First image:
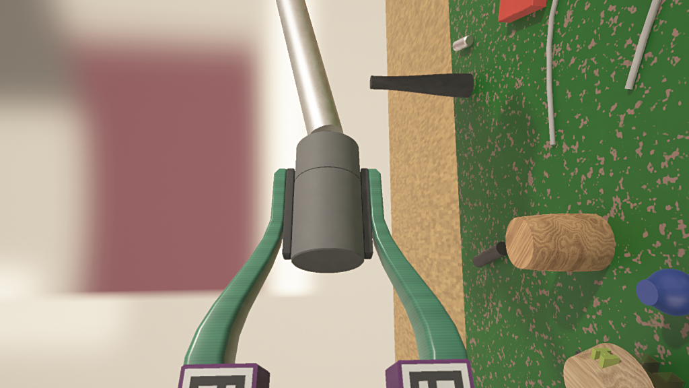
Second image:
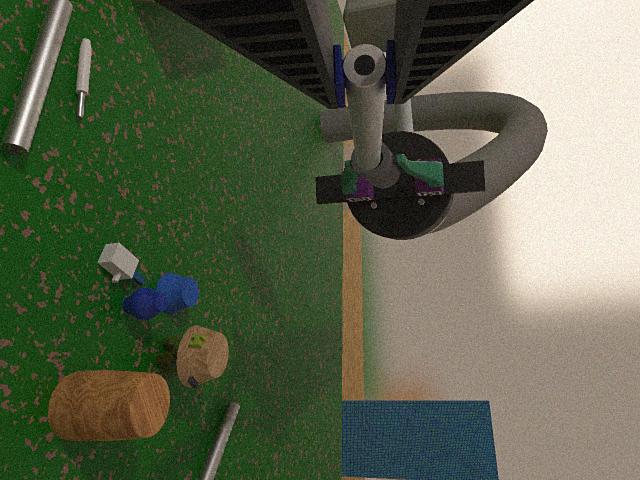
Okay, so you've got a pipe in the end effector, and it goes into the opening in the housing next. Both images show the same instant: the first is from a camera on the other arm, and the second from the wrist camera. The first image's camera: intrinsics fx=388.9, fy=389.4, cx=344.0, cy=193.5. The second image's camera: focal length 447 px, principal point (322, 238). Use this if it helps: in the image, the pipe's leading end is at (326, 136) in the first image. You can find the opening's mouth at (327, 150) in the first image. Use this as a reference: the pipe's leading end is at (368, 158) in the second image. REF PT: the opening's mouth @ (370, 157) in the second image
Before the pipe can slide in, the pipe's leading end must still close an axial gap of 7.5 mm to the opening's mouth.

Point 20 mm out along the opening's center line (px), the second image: (361, 149)
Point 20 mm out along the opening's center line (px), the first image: (327, 105)
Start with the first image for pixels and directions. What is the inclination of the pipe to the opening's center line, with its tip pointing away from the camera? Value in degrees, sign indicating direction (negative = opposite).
0.3
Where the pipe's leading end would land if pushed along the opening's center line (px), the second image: (371, 161)
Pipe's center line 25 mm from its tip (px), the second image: (367, 145)
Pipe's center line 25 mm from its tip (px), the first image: (312, 84)
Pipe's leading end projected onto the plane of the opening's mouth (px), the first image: (326, 154)
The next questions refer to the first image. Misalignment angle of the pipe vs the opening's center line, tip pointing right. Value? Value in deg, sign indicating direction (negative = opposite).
12.0
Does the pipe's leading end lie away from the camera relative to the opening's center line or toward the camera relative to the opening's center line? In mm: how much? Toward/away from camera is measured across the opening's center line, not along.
1.9 mm away
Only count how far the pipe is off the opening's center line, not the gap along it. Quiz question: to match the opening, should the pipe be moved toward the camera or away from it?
Toward it
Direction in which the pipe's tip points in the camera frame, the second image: [0.11, 0.06, 0.99]
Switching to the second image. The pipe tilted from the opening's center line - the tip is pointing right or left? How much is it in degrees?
12.0° left
